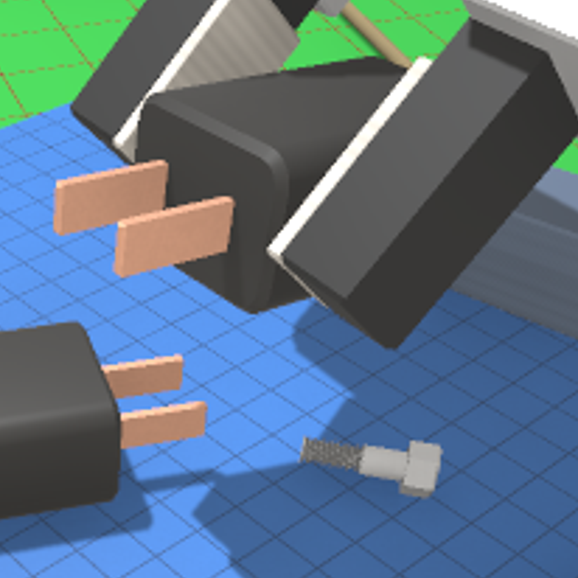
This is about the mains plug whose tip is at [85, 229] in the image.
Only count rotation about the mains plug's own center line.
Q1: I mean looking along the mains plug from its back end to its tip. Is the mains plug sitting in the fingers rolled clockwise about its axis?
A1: yes
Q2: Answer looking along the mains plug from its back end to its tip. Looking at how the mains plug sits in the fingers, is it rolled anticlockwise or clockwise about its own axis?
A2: clockwise
